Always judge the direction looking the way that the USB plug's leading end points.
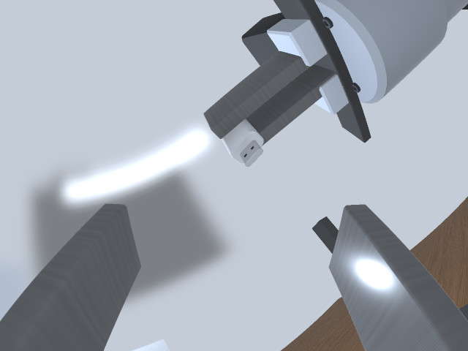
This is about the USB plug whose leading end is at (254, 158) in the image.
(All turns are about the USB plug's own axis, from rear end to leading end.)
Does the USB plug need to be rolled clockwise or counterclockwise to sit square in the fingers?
Counterclockwise

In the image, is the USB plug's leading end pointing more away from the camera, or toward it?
Toward

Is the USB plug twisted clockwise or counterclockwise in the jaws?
Clockwise
